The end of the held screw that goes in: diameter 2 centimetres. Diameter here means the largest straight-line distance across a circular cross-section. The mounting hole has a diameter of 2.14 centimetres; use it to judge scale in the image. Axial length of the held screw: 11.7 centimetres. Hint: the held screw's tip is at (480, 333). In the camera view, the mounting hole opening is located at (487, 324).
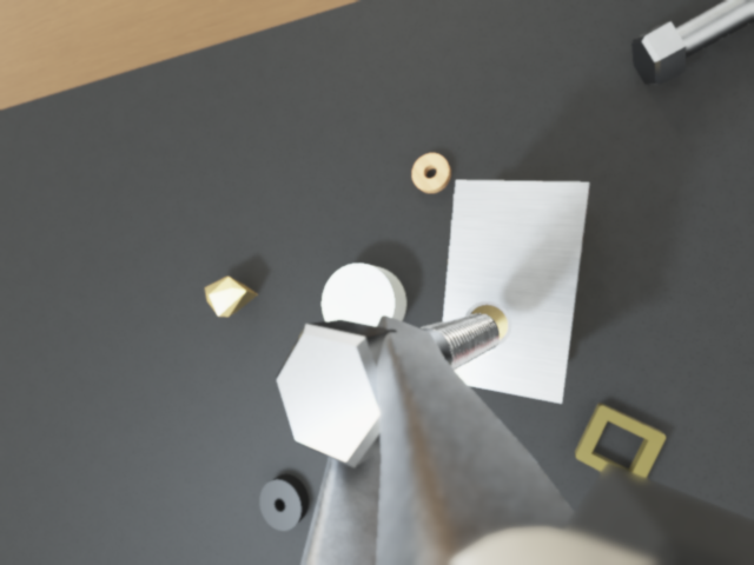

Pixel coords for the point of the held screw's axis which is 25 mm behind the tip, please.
(461, 341)

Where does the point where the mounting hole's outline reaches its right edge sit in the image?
(507, 325)

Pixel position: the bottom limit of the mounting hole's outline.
(486, 344)

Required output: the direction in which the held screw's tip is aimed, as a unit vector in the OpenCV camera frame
[0.53, -0.02, 0.85]

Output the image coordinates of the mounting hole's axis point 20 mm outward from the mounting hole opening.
(481, 331)

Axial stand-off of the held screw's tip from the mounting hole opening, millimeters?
Unclear from nearly end-on: roughly 17 to 41 mm. A look from the side would help.

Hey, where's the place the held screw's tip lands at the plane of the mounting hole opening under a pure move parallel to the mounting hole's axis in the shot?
(487, 324)

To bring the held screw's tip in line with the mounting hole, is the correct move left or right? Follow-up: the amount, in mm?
0.4 mm left

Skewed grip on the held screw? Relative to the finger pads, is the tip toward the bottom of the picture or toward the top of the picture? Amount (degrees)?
2 degrees up

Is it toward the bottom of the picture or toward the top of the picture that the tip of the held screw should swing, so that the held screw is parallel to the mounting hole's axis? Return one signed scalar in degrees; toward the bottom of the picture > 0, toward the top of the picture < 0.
-3

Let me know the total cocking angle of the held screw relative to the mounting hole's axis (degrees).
10
